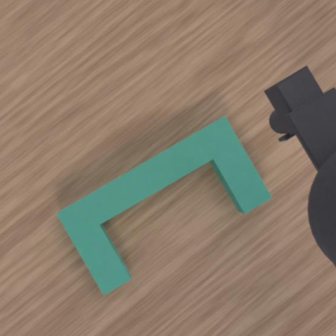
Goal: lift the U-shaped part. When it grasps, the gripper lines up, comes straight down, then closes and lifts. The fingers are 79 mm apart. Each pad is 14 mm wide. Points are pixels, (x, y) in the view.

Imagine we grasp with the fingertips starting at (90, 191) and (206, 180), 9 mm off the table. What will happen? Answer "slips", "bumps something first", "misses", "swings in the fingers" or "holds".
bumps something first
